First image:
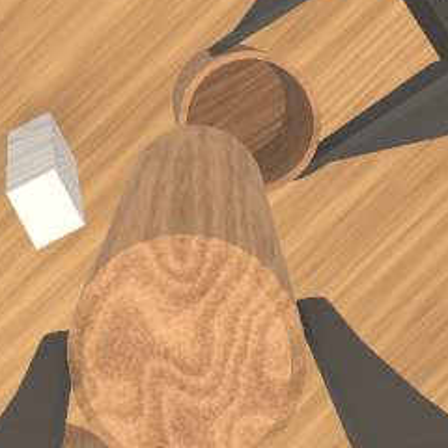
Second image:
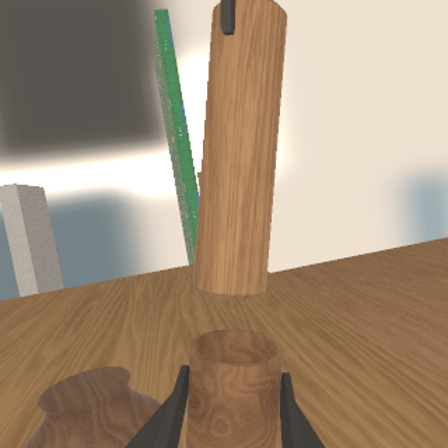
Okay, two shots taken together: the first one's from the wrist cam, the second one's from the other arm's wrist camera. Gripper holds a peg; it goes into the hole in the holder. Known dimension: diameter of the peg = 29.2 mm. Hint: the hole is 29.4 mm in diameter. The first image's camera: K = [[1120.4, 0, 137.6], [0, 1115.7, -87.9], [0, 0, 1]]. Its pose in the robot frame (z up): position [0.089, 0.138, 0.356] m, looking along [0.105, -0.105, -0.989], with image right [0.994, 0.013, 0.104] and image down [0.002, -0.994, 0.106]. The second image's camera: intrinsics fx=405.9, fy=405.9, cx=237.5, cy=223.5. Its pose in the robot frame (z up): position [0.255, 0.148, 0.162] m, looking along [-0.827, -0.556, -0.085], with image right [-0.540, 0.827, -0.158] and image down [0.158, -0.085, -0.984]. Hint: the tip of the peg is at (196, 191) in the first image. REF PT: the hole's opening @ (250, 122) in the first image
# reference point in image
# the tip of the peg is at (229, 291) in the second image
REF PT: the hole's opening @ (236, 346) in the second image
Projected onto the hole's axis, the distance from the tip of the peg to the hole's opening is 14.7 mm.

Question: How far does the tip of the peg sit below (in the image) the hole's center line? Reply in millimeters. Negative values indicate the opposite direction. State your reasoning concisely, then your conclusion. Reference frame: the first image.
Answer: Tip at (196, 191), hole at (250, 122)
Gap along the axis ≈ 14.7 mm
Pushed straight in, it lands at (193, 180)
Its miss has a component of 58.2 px down in the image
Scale that way ≈ 4.37 px/mm
Offset = 58.2 / 4.37 = 13.3 mm
=> 13.3

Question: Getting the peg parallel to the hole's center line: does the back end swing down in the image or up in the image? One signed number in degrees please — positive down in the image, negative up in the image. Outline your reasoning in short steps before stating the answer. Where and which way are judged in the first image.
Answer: Tip at (196, 191)
50 mm back along its center line: (193, 244)
If it were straight, that would be at (211, 239)
The difference has a component of 5.4 px down in the image
At about 5.87 px/mm, that's 5.4 / 5.87 = 0.9 mm
Its back end leans asin(0.9 / 50) = 1° that way, so its tip points up in the image
=> -1

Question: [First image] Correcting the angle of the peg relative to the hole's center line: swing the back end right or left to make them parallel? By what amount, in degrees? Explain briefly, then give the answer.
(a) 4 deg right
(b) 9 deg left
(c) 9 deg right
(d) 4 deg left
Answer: Tip at (196, 191)
50 mm back along its center line: (193, 244)
If it were straight, that would be at (211, 239)
The difference has a component of 18.2 px left
At about 5.77 px/mm, that's 18.2 / 5.77 = 3.2 mm
Its back end leans asin(3.2 / 50) = 4° that way, so its tip points right
=> a

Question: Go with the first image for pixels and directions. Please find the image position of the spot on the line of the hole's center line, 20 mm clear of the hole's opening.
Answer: (259, 132)

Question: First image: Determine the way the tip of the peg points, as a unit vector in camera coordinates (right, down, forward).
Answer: [0.06, 0.06, 1.00]

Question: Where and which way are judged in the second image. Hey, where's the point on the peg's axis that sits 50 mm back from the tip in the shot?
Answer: (238, 166)

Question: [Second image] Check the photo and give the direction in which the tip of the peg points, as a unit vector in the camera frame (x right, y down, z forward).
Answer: [-0.08, 1.00, 0.04]

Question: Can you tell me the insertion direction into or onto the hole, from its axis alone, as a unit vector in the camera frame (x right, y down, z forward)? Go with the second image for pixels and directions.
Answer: [-0.06, 0.99, 0.10]

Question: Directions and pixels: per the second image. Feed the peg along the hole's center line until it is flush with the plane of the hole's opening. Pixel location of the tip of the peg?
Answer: (227, 327)

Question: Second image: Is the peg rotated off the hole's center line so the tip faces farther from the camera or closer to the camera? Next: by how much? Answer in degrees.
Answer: Closer, 4 deg

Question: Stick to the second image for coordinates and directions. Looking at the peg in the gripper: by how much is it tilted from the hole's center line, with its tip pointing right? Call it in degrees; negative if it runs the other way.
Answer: -1

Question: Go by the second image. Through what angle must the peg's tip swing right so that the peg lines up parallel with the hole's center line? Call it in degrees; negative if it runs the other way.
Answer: 1
